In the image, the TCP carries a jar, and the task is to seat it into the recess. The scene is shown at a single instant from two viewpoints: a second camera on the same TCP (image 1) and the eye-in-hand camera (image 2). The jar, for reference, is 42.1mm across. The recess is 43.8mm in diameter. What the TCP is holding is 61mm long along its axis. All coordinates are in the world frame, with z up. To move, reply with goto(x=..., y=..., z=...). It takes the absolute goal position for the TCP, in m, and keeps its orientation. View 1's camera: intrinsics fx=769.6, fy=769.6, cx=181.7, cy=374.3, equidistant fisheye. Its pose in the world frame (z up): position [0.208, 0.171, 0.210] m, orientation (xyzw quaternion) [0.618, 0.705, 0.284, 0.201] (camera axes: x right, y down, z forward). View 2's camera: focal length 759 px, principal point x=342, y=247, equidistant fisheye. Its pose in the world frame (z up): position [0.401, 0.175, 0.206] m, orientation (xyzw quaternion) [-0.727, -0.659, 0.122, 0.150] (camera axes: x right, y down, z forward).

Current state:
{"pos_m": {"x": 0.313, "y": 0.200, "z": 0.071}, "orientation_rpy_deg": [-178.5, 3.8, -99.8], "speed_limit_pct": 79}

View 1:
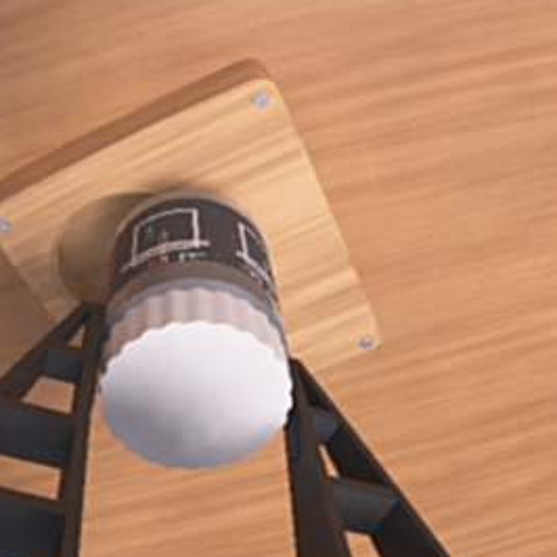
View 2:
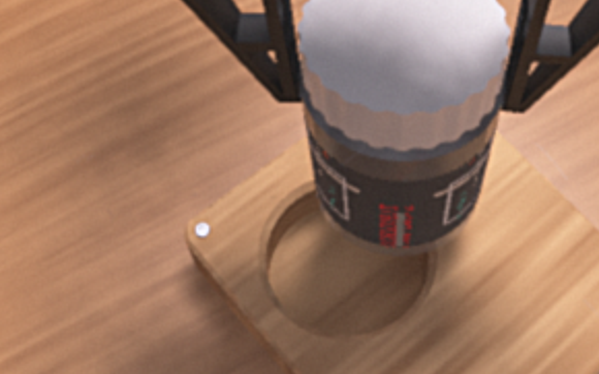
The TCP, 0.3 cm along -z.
goto(x=0.313, y=0.200, z=0.068)
